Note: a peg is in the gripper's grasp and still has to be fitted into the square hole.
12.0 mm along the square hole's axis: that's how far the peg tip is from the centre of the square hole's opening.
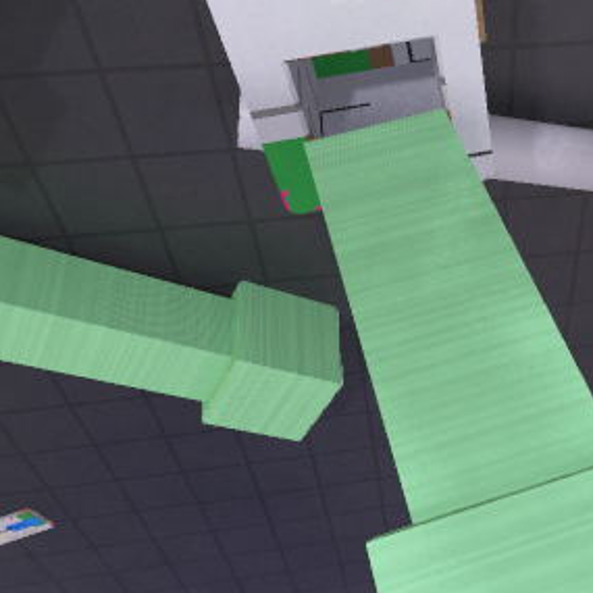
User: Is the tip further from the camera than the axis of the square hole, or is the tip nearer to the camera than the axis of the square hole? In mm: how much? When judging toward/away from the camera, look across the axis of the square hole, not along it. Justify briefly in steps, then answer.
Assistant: Tip at (388, 184), square hole at (376, 115)
Gap along the axis ≈ 12.0 mm
Pushed straight in, it lands at (382, 143)
Its miss has a component of 28.5 px further from the camera
Scale that way ≈ 4.64 px/mm
Offset = 28.5 / 4.64 = 6.1 mm
=> Further, 6.1 mm
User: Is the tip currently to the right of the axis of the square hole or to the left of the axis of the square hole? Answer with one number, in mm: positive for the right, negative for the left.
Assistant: 0.4
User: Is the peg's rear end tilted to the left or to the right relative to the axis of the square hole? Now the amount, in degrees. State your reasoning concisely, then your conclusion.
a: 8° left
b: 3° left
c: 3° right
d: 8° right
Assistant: Tip at (388, 184)
50 mm back along its center line: (466, 387)
If it were straight, that would be at (420, 411)
The difference has a component of 48.5 px to the right
At about 7.16 px/mm, that's 48.5 / 7.16 = 6.8 mm
Its rear end leans asin(6.8 / 50) = 8° that way, so its tip points to the left
=> d
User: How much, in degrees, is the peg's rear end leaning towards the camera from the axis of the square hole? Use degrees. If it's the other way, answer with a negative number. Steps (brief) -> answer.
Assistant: Tip at (388, 184)
50 mm back along its center line: (466, 387)
If it were straight, that would be at (420, 411)
The difference has a component of 14.7 px nearer to the camera
At about 4.21 px/mm, that's 14.7 / 4.21 = 3.5 mm
Its rear end leans asin(3.5 / 50) = 4° that way, so its tip points further from the camera
=> 4
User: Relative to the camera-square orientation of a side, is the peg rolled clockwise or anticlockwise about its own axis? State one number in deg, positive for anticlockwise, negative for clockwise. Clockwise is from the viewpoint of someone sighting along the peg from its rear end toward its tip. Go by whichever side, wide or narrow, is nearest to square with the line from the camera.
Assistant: -7
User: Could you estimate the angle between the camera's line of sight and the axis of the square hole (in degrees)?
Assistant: 35°
